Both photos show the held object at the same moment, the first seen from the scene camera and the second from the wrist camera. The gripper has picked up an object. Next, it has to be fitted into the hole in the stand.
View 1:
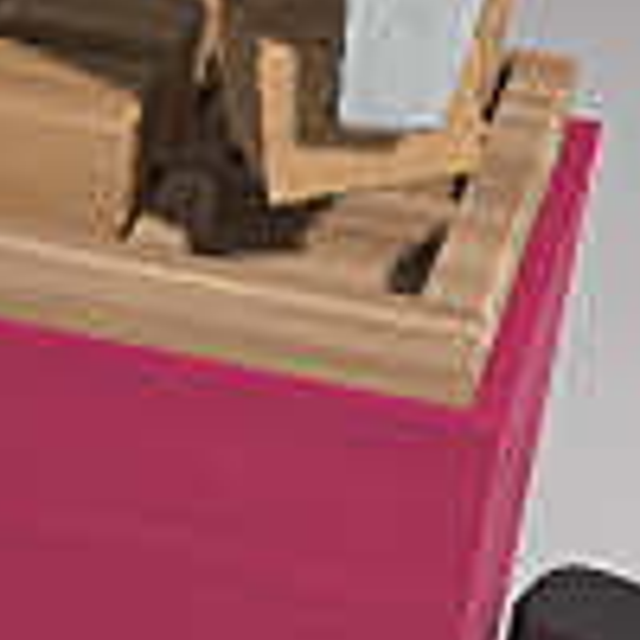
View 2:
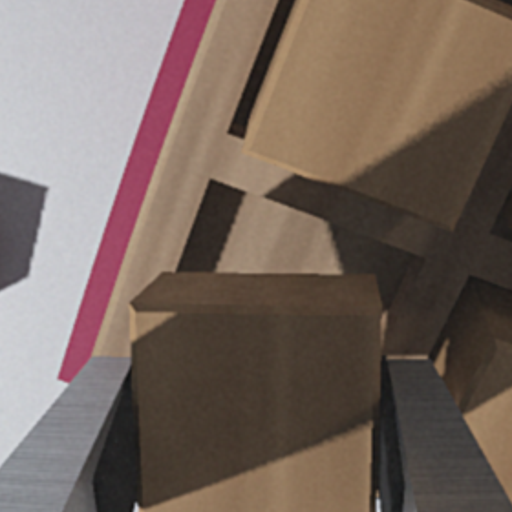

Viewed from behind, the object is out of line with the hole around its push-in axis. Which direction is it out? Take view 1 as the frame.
Counterclockwise
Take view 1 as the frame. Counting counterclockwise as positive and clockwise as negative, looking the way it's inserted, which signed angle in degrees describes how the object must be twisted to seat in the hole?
-21.4°
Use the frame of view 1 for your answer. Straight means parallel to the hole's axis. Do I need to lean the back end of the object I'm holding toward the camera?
No.
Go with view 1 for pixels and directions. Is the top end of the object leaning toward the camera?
Yes
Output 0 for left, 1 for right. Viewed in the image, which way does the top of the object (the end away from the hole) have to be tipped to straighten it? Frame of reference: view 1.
1
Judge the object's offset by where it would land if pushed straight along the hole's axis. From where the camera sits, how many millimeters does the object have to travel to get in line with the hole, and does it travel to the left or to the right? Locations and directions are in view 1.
2.7 mm, to the left
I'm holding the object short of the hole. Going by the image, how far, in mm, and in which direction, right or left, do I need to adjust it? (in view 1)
2.7 mm, left
